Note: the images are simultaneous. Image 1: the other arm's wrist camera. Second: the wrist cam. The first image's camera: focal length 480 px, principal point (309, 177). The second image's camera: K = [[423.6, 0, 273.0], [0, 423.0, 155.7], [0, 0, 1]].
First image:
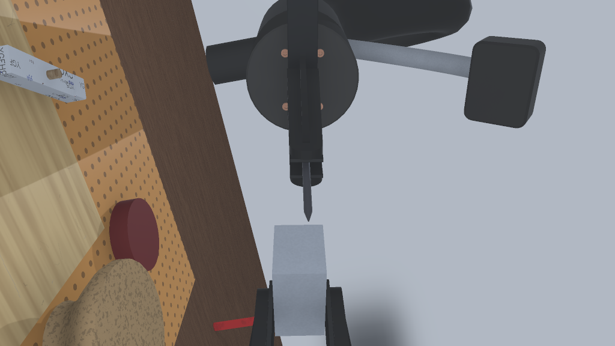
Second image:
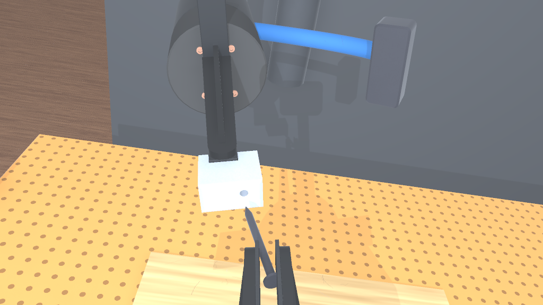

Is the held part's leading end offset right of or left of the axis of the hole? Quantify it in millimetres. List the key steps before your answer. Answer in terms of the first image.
Leading end at (308, 221), hole at (304, 241)
Gap along the axis ≈ 10.7 mm
Pushed straight in, it lands at (309, 240)
Its miss has a component of 5.1 px right
Scale that way ≈ 2.9 px/mm
Offset = 5.1 / 2.9 = 1.8 mm
So: 1.8 mm right
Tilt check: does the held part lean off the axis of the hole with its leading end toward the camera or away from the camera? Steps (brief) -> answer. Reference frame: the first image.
Leading end at (308, 221)
30 mm back along its center line: (306, 166)
If it were straight, that would be at (306, 175)
The difference has a component of 9.7 px toward the camera
At about 2.03 px/mm, that's 9.7 / 2.03 = 4.8 mm
Its rear end leans asin(4.8 / 30) = 9° that way, so its leading end points away from the camera
So: away
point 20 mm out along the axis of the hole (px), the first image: (303, 205)
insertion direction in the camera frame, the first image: [0.03, 0.56, -0.83]
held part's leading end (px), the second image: (245, 207)
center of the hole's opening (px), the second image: (244, 193)
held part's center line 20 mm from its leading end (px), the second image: (258, 240)
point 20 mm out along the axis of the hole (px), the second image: (247, 225)
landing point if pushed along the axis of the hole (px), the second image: (243, 190)
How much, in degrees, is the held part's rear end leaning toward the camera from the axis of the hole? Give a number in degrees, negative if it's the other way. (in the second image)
-1
